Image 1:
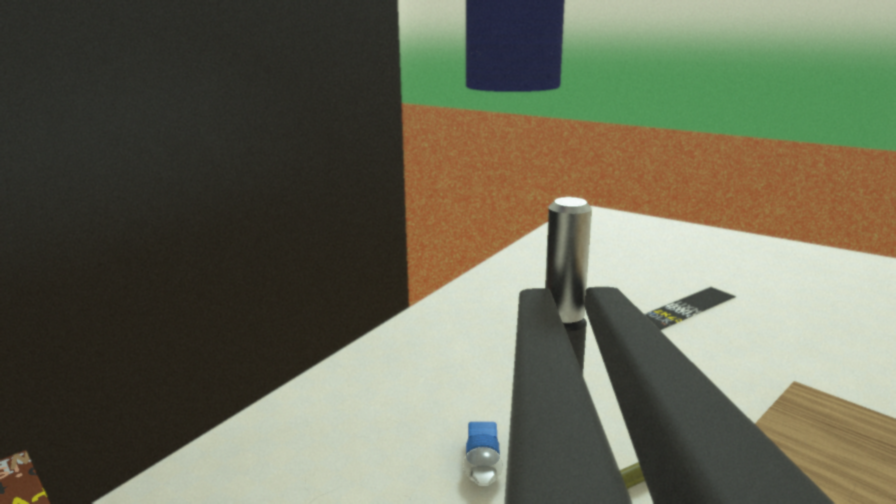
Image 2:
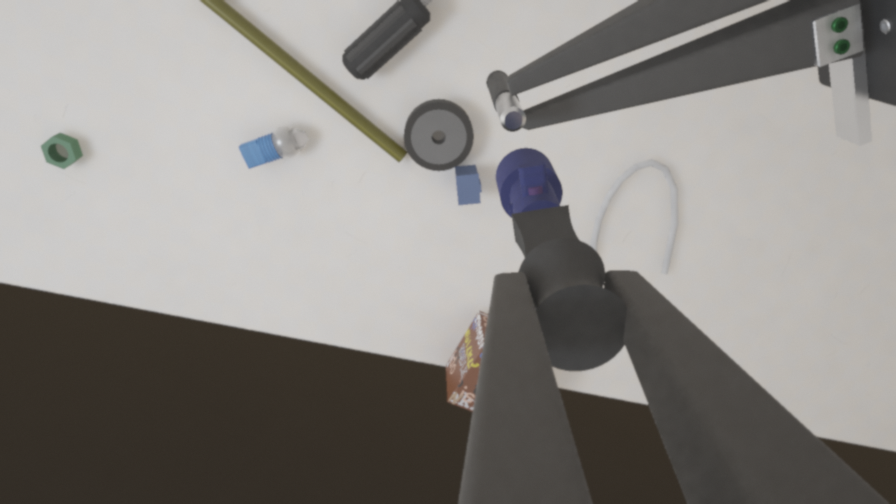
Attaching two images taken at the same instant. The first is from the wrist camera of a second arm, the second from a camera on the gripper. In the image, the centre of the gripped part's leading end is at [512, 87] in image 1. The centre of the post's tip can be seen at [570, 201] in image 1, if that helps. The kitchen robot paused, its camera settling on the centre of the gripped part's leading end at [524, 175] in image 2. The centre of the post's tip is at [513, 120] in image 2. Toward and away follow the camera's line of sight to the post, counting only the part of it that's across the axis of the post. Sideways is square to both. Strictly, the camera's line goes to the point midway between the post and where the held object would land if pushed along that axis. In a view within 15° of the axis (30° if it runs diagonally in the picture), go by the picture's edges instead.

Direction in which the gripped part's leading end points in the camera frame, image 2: [-0.01, -0.43, 0.90]
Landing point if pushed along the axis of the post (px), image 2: [517, 154]
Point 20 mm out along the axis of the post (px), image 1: [576, 105]
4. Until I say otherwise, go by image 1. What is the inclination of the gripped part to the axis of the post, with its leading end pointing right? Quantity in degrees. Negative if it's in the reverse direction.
0
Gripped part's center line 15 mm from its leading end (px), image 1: [514, 8]
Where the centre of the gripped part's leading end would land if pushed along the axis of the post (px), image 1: [510, 199]
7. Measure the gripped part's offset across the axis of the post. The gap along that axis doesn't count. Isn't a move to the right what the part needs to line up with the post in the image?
Yes
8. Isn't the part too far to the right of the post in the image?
No
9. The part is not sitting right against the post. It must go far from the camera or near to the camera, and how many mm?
Near to the camera, by 0.8 mm.
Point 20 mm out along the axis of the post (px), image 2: [519, 135]
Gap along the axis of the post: 23.5 mm
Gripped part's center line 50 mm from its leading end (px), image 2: [546, 237]
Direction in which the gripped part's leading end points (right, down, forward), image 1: [0.01, 0.94, 0.34]
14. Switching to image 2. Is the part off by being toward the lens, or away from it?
Away from the lens, 12.4 mm.
